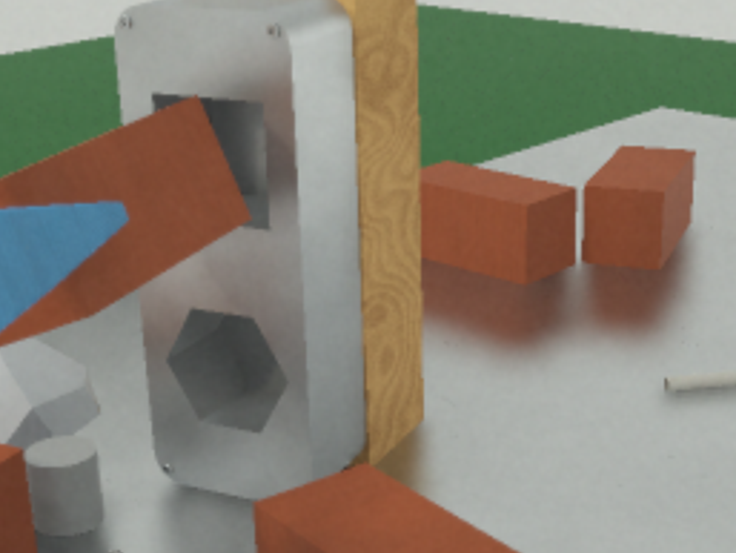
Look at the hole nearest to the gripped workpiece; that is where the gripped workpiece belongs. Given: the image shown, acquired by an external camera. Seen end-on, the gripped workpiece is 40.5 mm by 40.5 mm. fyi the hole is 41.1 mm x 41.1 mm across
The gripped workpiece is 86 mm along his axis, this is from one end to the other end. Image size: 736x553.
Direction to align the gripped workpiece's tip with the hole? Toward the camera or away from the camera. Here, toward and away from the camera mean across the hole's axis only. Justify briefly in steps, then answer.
Tip at (173, 177), hole at (210, 161)
Gap along the axis ≈ 17.4 mm
Pushed straight in, it lands at (204, 163)
Its miss has a component of 6.7 px away from the camera
Scale that way ≈ 2.53 px/mm
Offset = 6.7 / 2.53 = 2.6 mm
So: toward
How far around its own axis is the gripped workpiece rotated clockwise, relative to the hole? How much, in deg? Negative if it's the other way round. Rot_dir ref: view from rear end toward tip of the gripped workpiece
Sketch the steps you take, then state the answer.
Across its tip, its midline runs from (146, 115) to (200, 237)
Matched to the hole, that would run from (167, 112) to (179, 239)
So it's rolled about 23° counterclockwise
So: -23
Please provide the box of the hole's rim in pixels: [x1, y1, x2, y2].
[151, 92, 270, 230]
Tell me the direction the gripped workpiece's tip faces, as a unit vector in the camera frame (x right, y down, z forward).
[0.39, -0.38, 0.84]
